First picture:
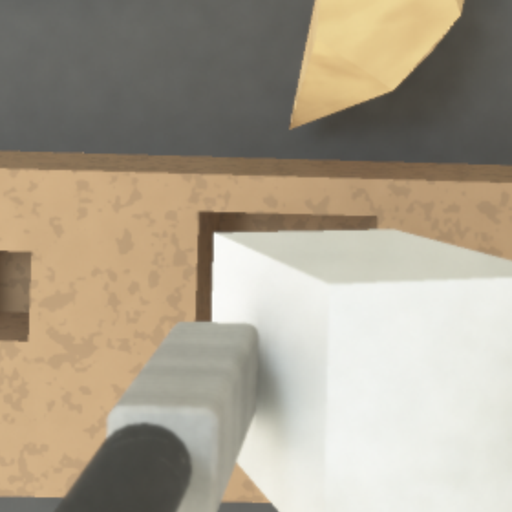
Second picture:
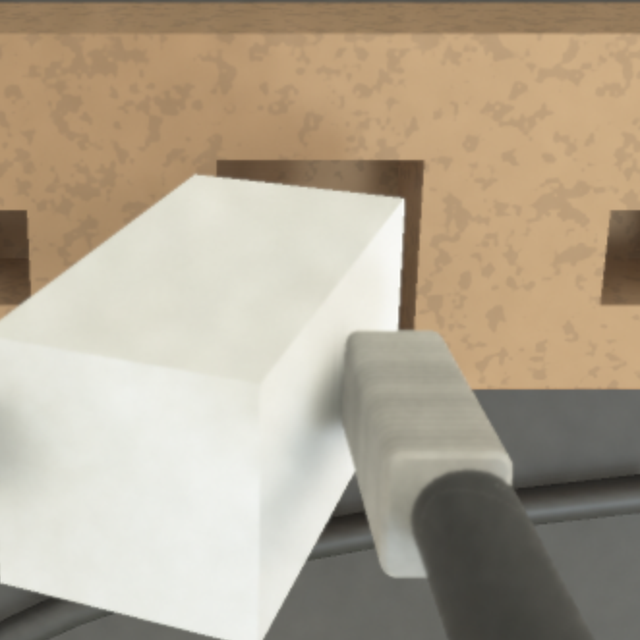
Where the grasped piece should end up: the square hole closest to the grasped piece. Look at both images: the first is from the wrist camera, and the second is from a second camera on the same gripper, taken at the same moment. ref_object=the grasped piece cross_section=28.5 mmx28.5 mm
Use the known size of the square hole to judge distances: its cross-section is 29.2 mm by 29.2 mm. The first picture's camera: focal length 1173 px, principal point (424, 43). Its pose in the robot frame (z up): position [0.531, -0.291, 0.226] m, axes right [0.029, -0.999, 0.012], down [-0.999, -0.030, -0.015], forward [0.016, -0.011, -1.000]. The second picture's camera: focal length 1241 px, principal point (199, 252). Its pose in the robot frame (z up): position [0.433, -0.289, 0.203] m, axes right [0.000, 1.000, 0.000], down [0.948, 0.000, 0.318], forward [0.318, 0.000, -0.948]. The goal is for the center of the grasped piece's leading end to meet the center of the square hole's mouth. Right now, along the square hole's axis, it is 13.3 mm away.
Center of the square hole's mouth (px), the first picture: (285, 303)
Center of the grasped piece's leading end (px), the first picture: (304, 325)
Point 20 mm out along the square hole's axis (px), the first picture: (271, 331)
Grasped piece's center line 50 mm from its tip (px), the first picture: (434, 402)
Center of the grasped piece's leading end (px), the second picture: (294, 287)
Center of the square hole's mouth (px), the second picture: (317, 258)
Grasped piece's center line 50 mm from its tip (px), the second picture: (138, 469)
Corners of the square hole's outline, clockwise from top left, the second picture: (216, 160), (424, 160), (413, 351), (215, 351)
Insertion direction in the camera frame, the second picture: [0.00, -0.32, 0.95]
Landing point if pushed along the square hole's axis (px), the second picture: (287, 255)
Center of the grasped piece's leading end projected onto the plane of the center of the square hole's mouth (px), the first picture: (311, 307)

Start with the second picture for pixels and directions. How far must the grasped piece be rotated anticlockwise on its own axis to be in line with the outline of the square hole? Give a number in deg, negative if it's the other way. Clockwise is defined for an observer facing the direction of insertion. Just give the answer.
0

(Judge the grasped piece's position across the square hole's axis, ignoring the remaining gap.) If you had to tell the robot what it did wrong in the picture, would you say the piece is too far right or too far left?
I'd say it's too far left.

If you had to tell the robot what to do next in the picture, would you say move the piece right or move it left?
I'd say move it right.

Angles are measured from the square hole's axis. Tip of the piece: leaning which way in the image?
Right

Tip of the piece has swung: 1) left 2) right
2

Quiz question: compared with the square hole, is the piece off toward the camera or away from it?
Toward it

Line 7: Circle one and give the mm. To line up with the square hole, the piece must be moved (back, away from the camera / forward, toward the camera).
Back, away from the camera, 1.6 mm
